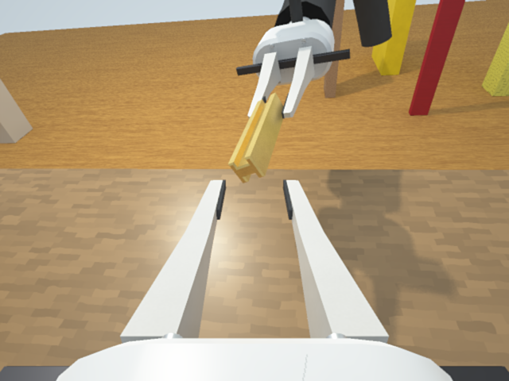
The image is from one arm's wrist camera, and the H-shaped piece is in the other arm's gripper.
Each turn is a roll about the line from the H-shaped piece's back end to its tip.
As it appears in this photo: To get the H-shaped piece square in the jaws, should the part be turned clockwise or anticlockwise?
clockwise
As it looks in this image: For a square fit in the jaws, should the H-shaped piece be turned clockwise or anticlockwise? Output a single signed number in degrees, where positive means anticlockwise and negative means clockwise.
-18.9
